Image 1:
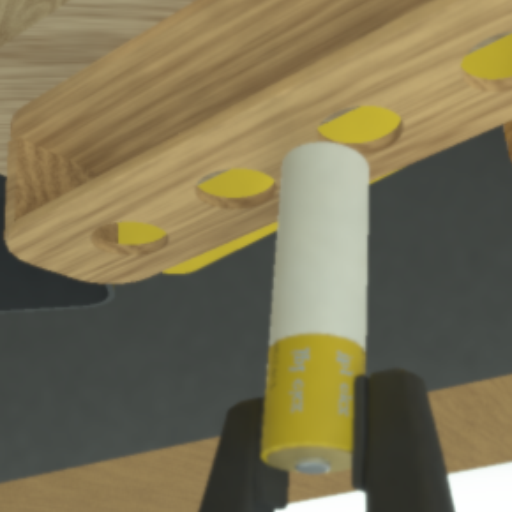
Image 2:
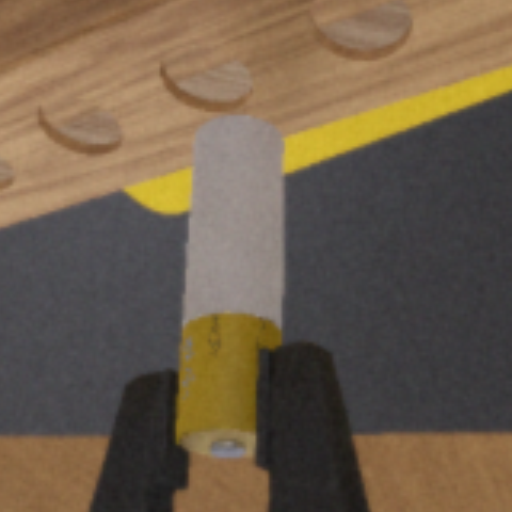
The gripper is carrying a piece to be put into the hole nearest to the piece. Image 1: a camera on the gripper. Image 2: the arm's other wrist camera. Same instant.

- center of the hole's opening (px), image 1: [360, 131]
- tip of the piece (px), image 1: [325, 166]
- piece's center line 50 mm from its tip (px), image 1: [312, 460]
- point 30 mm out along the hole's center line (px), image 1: [381, 290]
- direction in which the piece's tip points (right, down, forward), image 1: [-0.01, -0.90, 0.43]
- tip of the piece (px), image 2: [239, 140]
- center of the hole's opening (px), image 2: [206, 80]
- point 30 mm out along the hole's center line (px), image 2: [169, 231]
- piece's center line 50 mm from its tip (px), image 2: [228, 444]
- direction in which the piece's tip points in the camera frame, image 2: [-0.01, -0.90, 0.43]
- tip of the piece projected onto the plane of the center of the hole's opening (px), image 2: [248, 100]
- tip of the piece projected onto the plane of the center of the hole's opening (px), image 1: [320, 123]
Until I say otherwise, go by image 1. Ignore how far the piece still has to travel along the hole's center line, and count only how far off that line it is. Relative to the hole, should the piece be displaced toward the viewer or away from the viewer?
Away from the viewer
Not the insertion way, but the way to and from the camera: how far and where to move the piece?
3.9 mm farther from the camera
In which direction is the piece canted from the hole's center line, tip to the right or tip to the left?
right
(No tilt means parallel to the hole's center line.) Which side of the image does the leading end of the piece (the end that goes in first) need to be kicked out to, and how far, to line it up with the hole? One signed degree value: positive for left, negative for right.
7.2°
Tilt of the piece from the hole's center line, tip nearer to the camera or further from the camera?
further
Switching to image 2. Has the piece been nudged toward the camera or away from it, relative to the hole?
Away from it
